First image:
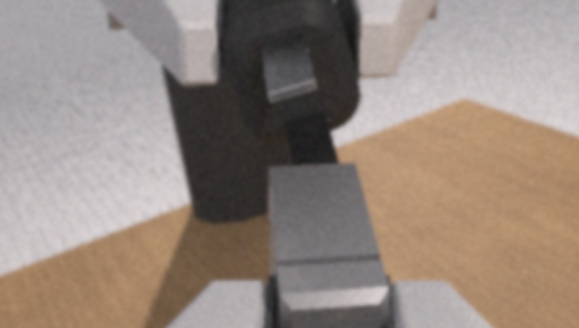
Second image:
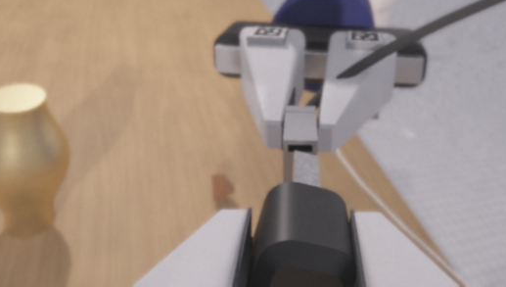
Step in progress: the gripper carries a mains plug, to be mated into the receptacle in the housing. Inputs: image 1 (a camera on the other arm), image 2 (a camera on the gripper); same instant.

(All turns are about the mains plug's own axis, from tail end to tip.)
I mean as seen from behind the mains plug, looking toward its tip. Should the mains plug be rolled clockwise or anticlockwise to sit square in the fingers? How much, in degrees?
anticlockwise, 15°
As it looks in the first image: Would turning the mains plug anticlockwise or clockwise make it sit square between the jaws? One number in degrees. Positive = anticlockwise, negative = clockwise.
-15
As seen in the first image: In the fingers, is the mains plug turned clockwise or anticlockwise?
anticlockwise
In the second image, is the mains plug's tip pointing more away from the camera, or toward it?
away
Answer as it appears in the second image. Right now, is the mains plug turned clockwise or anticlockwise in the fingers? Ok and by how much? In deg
clockwise, 15°
